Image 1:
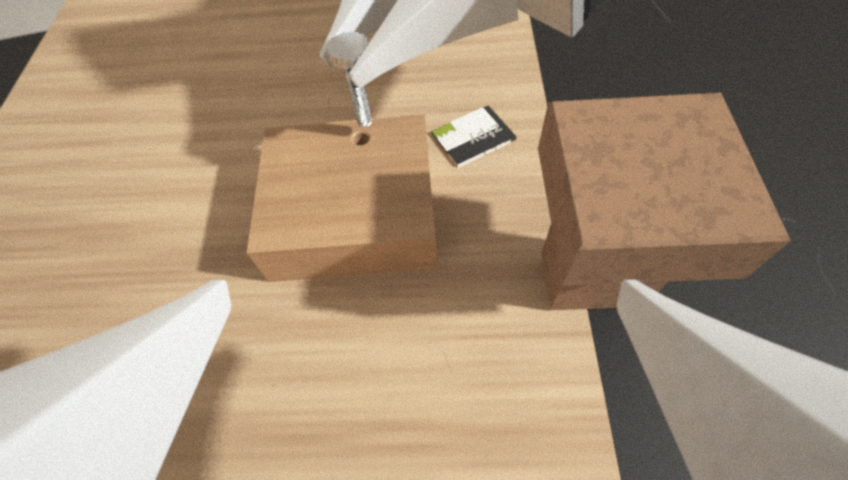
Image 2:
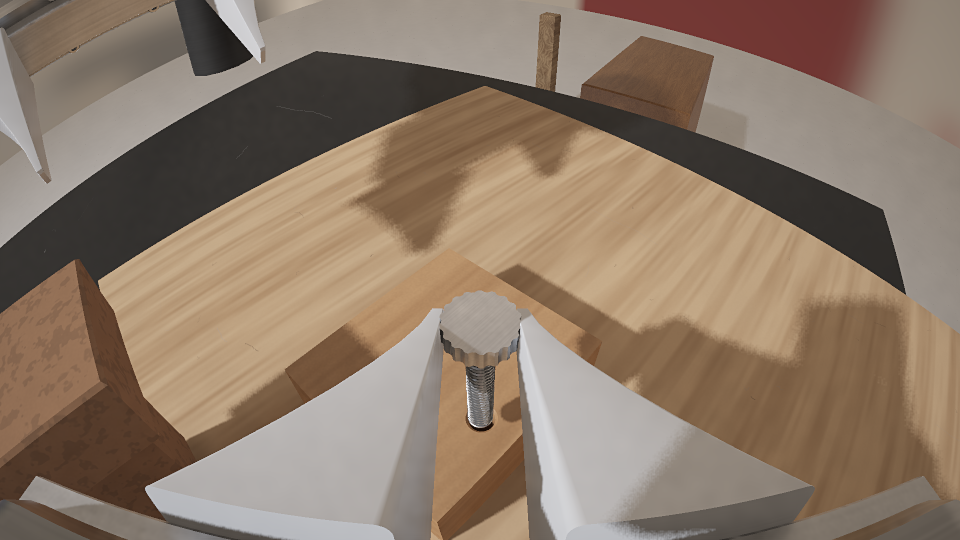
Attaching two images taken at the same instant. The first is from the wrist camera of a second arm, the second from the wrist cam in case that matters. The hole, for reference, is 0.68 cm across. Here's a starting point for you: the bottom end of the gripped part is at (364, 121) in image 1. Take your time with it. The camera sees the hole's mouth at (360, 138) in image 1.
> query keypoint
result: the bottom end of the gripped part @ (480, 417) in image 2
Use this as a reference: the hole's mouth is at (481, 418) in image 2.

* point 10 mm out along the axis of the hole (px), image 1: (356, 120)
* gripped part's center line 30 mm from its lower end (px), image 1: (350, 59)
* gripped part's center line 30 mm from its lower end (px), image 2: (480, 340)
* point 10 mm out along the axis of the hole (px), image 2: (481, 398)
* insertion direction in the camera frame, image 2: [0.00, 0.72, 0.70]
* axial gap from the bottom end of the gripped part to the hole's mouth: 7 mm
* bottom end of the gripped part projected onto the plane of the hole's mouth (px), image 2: (480, 430)
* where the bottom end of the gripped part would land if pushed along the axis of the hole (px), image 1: (367, 134)
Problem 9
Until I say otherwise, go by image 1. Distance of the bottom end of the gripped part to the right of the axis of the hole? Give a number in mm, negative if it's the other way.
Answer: 3
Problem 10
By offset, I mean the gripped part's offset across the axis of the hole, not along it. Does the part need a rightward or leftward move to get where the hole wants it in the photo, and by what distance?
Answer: Leftward, 3 mm
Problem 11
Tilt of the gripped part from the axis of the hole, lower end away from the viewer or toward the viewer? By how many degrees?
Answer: 0°
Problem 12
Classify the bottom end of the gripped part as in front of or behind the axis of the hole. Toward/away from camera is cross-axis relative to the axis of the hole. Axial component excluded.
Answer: behind
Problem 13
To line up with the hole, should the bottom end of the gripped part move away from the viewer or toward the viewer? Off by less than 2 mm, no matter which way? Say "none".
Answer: none
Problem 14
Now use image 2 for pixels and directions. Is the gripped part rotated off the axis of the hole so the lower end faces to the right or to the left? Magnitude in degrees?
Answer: 0°
